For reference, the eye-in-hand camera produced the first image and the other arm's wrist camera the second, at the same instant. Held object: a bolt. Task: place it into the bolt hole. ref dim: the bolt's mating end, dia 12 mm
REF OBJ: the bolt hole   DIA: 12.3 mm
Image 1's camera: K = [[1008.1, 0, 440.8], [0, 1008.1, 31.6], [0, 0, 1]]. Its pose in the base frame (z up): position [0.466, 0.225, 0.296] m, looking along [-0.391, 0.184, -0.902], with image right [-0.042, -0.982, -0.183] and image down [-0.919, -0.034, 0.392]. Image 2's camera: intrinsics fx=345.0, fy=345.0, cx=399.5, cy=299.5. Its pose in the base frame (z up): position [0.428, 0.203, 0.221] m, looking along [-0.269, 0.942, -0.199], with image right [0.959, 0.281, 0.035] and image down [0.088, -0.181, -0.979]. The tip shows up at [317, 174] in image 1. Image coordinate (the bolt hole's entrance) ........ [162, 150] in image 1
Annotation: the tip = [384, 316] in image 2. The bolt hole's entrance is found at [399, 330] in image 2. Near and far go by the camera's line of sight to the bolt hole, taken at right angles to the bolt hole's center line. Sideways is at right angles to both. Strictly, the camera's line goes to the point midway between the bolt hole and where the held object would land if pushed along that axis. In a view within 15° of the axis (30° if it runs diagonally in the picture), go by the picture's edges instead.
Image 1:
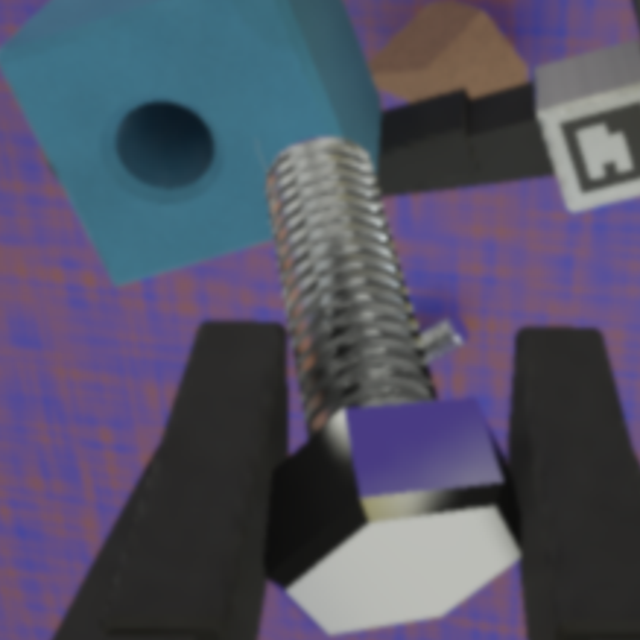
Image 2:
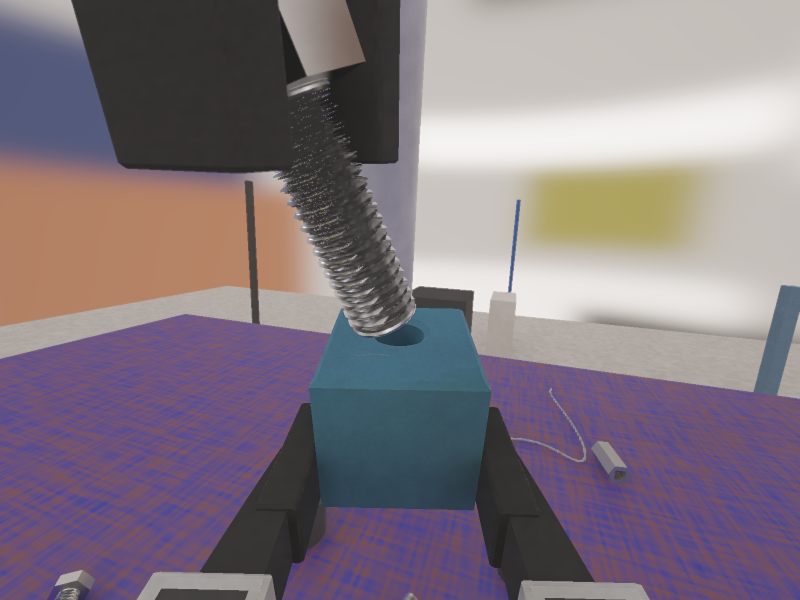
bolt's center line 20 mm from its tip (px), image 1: [352, 324]
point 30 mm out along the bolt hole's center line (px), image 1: [86, 297]
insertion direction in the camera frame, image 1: [-0.02, -0.35, 0.94]
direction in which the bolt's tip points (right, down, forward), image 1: [-0.25, -0.59, 0.76]
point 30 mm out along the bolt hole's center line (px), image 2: [401, 203]
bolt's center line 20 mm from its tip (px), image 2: [335, 208]
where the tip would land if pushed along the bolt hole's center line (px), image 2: [384, 382]
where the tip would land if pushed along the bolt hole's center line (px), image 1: [328, 119]
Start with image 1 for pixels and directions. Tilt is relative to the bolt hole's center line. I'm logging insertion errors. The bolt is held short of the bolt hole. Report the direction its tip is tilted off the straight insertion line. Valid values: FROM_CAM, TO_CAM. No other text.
TO_CAM
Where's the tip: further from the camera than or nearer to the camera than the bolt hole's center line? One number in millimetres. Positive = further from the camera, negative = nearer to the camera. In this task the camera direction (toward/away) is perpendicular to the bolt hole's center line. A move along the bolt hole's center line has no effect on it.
-11.3
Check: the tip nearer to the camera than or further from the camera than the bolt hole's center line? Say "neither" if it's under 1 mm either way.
nearer
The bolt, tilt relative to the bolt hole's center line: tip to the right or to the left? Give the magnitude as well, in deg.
19° left
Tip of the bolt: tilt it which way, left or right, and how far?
19° to the right
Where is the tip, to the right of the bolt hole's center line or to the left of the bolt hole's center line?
right
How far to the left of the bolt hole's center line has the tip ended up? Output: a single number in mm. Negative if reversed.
-17.5
